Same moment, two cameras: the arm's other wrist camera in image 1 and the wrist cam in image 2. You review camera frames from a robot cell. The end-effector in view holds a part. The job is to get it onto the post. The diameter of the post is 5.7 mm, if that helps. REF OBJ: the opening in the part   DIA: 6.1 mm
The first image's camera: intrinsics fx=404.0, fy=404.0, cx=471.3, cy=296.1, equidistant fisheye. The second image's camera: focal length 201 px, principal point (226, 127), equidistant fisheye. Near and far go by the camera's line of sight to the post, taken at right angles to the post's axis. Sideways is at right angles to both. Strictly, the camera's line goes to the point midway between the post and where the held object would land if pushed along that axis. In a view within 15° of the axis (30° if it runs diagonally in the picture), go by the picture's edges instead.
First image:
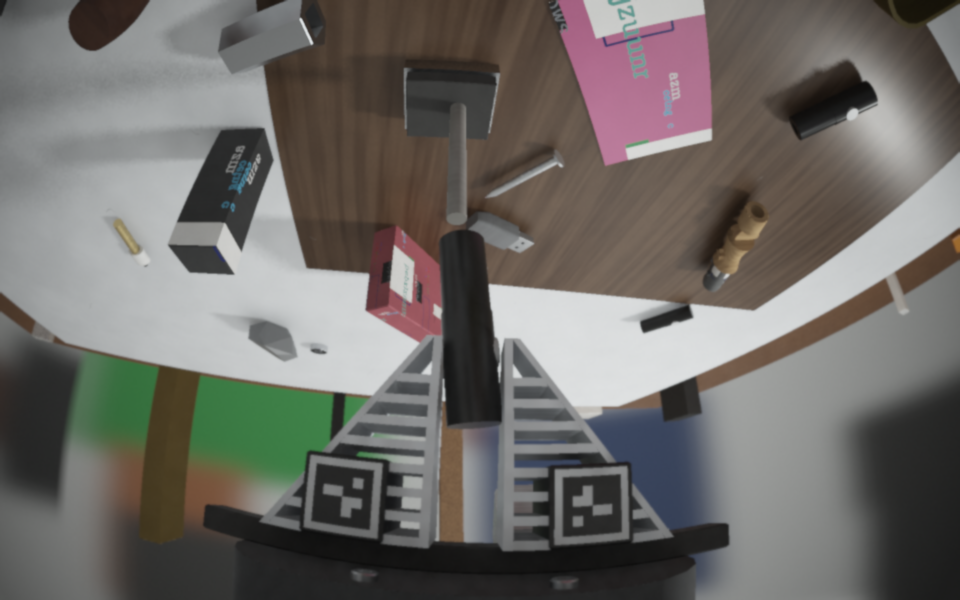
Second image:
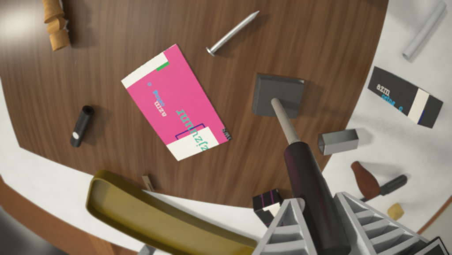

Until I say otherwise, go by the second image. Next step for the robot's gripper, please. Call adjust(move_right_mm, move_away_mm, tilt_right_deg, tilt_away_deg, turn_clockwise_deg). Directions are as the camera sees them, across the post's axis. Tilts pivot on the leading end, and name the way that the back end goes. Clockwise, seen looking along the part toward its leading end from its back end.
adjust(0.9, 1.1, 2, 3, 0)
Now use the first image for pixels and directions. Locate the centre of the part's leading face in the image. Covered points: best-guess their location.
(461, 241)
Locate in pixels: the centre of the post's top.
(456, 218)
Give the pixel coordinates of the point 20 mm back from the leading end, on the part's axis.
(466, 309)
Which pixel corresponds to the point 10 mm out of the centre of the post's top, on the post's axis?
(456, 248)
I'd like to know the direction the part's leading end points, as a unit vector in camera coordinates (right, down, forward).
[-0.07, -0.90, 0.42]
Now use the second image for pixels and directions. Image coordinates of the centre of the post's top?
(295, 144)
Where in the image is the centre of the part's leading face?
(297, 153)
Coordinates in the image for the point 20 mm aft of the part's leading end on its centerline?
(308, 185)
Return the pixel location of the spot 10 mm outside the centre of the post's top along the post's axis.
(301, 157)
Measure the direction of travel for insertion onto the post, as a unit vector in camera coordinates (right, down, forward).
[0.02, -0.50, 0.87]
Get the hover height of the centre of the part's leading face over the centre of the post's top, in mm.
7
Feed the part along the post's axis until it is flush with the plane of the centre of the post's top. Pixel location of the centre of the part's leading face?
(293, 143)
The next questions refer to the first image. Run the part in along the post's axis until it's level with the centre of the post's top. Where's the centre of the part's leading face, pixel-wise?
(461, 220)
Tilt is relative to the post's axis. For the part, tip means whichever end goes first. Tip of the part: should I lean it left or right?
Right.
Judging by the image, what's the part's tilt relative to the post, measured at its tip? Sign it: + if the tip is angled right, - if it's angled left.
-3°
